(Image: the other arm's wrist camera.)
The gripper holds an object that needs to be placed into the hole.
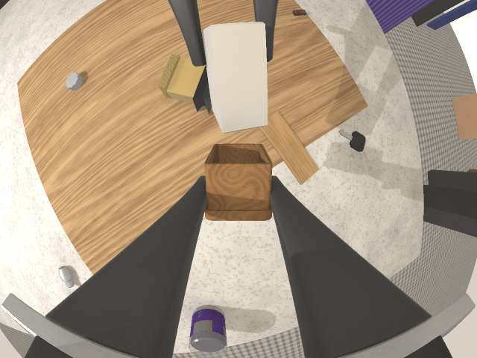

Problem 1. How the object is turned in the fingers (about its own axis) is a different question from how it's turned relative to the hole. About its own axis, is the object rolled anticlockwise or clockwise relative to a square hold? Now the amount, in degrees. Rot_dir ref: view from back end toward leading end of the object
29 degrees anticlockwise
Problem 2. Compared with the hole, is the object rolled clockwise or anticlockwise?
Anticlockwise
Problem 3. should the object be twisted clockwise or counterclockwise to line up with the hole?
clockwise
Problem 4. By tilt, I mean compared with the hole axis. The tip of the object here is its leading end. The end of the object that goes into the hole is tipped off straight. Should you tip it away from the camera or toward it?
toward
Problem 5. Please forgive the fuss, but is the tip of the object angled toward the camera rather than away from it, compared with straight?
No
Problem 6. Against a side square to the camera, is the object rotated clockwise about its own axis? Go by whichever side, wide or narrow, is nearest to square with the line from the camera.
No
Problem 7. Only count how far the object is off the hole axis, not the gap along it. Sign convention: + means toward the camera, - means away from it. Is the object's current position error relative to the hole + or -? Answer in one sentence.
The error is -.
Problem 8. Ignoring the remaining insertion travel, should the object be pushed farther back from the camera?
No.
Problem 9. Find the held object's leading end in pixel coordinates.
(237, 117)
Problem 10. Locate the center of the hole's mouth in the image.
(238, 151)
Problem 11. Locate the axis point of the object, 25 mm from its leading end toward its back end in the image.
(233, 74)
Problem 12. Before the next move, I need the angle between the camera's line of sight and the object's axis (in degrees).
67
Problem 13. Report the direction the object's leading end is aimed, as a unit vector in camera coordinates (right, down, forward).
[0.07, 0.75, 0.65]
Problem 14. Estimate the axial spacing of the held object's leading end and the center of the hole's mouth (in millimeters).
16.1
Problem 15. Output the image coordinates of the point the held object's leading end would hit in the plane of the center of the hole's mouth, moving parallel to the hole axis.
(237, 144)
